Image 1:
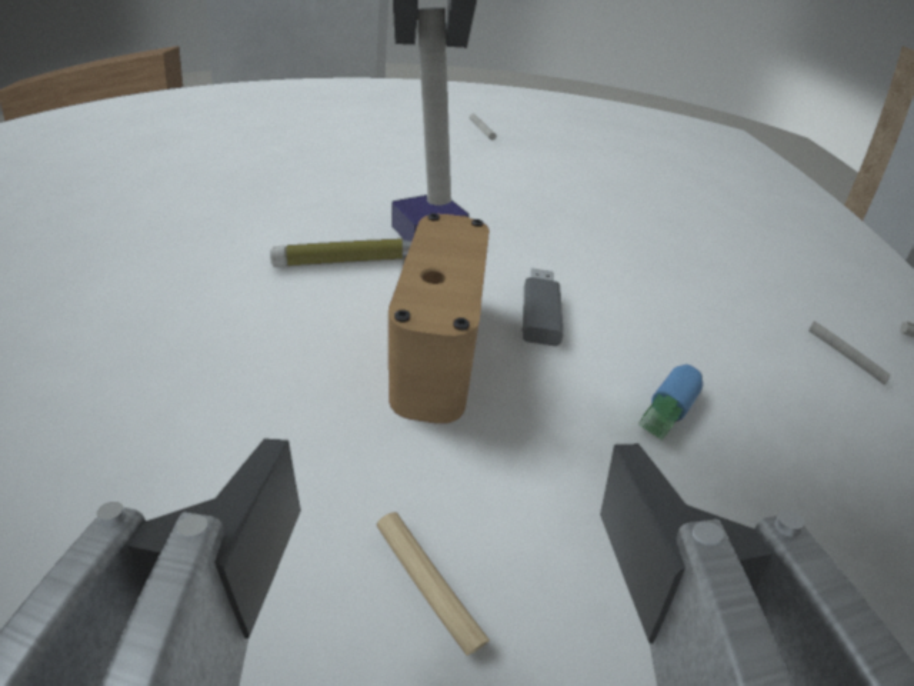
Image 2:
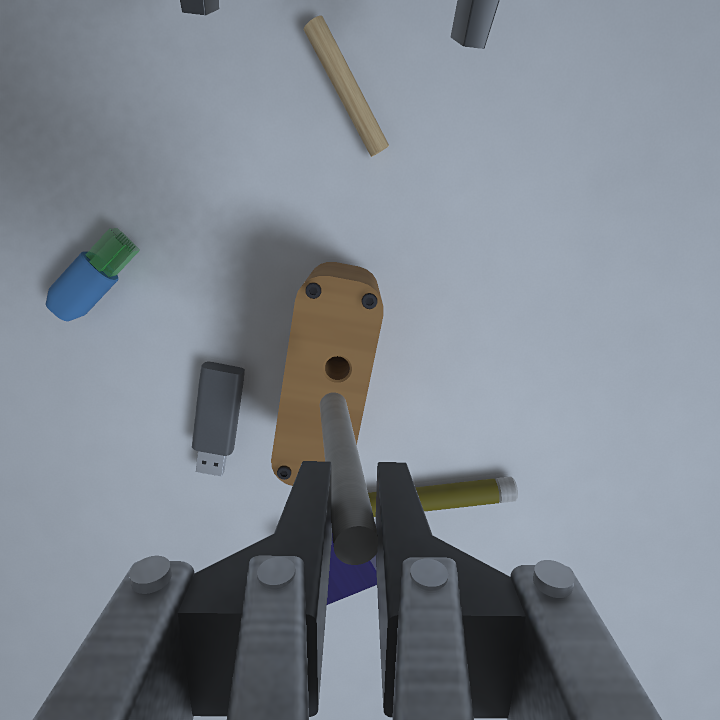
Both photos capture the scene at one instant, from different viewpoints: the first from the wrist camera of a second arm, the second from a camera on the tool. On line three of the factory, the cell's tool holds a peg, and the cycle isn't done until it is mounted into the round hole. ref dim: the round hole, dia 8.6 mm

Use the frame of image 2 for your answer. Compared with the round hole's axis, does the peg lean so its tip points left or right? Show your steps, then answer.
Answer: Tip at (333, 405)
50 mm back along its center line: (350, 507)
If it were straight, that would be at (320, 508)
The difference has a component of 29.9 px right
At about 5.31 px/mm, that's 29.9 / 5.31 = 5.6 mm
Its back end leans asin(5.6 / 50) = 6° that way, so its tip points left
Answer: left
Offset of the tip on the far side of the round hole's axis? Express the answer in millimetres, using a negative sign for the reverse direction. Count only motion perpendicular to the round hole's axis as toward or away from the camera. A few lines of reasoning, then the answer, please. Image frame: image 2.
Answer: Image 2: tip at (333, 405), round hole at (337, 368)
Image 1: tip at (439, 199), round hole at (434, 275)
Let g be the gap along the axis, d the offset away from image 2's camera, and s the offset to the right in image 2
s ≈ 0.2 mm
In image 2 it looks 10.4 mm out along the axis: 0.32 g + 0.95 d = 10.4
In image 1 it looks 24.8 mm out along the axis: 0.83 g + 0.56 d + 0.03 s = 24.8
Solving: g = 29.1 mm, d = 1.1 mm
Answer: 1.1
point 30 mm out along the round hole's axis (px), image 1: (440, 198)
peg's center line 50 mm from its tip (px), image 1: (432, 45)
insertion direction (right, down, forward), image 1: [-0.09, 0.74, 0.66]
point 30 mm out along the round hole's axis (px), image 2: (332, 402)
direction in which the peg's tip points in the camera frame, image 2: [-0.12, -0.30, 0.95]
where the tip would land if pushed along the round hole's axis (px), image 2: (337, 372)
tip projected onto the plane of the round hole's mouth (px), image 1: (433, 274)
